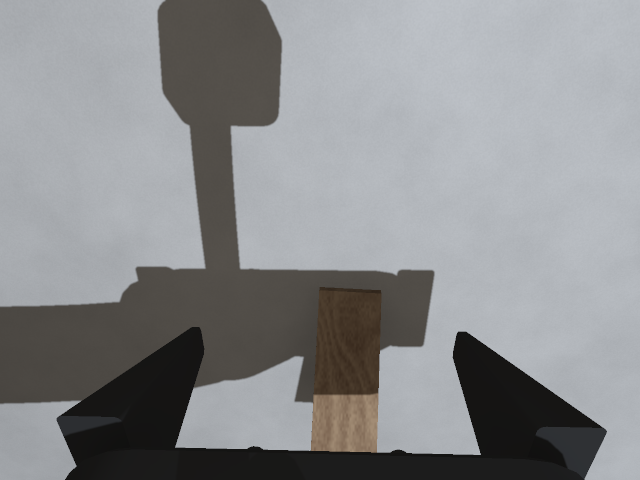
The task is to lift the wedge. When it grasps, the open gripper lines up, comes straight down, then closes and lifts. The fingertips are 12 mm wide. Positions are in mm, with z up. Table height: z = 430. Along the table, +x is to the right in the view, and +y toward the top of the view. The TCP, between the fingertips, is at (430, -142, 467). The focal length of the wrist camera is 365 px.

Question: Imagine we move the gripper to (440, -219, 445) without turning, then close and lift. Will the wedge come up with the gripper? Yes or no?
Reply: Yes

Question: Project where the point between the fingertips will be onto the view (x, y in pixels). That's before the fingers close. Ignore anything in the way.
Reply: (345, 425)

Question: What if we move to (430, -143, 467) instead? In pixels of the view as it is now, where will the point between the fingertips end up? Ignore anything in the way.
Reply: (327, 342)

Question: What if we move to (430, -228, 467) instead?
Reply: (326, 476)

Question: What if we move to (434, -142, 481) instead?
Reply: (338, 367)

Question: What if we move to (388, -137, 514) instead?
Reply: (178, 435)

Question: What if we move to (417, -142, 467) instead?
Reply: (295, 340)
